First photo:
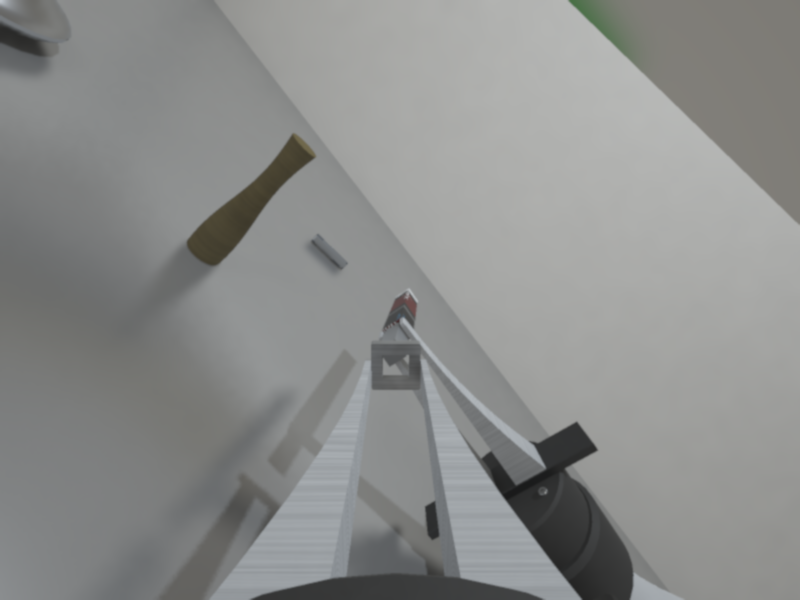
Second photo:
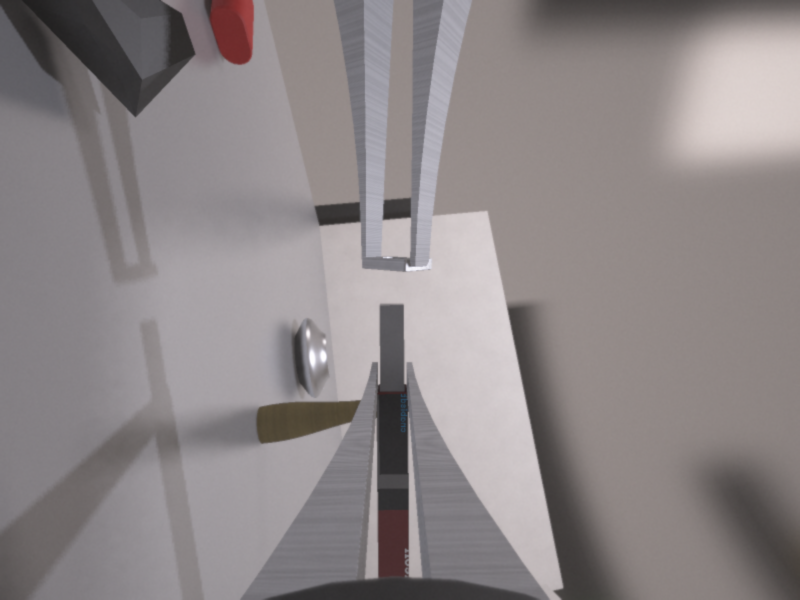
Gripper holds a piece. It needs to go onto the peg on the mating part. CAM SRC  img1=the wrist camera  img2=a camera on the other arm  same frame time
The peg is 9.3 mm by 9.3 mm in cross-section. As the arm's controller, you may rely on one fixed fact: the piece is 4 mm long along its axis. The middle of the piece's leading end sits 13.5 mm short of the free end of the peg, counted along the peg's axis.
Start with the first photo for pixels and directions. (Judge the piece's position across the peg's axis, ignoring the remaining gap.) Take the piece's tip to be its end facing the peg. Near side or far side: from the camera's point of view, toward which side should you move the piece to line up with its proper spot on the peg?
Far side

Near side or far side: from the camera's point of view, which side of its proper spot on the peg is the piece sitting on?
Near side

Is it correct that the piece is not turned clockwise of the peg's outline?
No

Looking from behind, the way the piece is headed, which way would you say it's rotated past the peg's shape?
Clockwise.

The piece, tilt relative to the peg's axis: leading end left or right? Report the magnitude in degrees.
left, 4.7 degrees

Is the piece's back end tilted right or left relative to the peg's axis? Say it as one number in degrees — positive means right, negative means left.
4.7

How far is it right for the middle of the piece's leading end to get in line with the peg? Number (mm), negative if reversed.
-2.5

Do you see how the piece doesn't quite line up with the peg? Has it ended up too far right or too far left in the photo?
It's ended up too far right.
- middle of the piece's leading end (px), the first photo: [395, 363]
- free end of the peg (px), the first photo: [392, 353]
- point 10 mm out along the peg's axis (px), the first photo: [390, 360]
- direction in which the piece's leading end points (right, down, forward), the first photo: [-0.01, -0.22, 0.97]
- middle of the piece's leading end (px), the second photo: [397, 269]
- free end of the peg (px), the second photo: [391, 304]
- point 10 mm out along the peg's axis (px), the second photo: [391, 278]
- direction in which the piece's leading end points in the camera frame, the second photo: [-0.03, 0.99, 0.15]
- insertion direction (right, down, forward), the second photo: [0.01, 1.00, 0.07]
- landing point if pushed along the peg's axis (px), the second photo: [397, 304]
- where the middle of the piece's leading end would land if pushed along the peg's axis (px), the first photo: [398, 352]
